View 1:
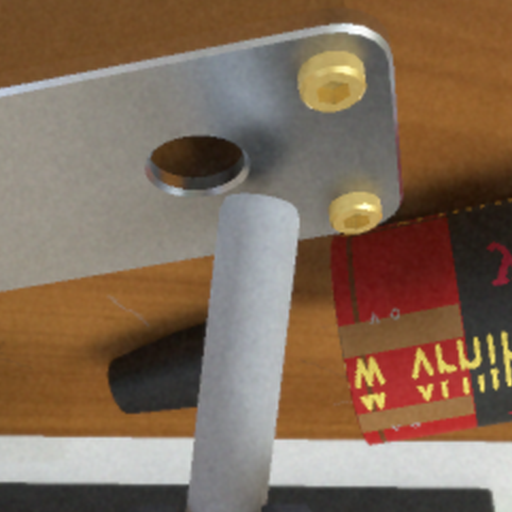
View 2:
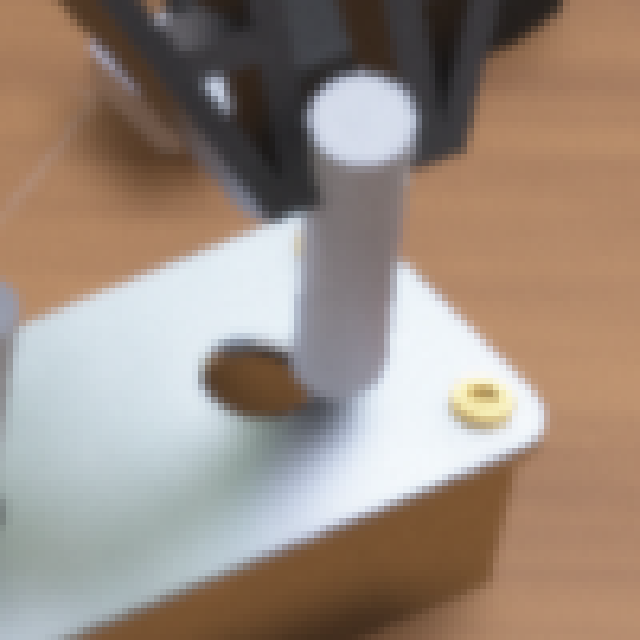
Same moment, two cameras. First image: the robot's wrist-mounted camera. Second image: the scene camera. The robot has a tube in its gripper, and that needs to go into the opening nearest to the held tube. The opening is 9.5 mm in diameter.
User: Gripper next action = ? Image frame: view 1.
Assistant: Tilt the tube's back end 13° right and 15° toward the camera, pivoting on its tip. Move the tube 5.9 mm left and 3.0 mm toward the camera. Then push it straight in.
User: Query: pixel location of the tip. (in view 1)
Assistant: (261, 205)
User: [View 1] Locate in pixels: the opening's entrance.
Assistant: (197, 168)
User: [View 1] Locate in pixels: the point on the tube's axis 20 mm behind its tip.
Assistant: (238, 402)
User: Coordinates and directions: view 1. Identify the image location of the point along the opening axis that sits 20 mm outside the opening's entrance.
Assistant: (217, 358)
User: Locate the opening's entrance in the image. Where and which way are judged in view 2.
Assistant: (257, 377)
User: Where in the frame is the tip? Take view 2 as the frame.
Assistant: (339, 361)
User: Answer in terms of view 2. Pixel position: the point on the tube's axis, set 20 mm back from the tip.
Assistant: (349, 254)
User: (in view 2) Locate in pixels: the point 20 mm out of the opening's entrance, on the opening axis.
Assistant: (288, 210)
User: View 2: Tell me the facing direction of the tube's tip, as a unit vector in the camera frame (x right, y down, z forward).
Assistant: [0.14, 0.46, 0.88]
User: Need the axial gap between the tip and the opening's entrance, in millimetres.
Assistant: 2.8
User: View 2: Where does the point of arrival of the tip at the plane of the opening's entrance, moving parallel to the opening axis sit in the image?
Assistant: (335, 385)
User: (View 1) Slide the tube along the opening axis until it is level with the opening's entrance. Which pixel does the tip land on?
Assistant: (258, 180)
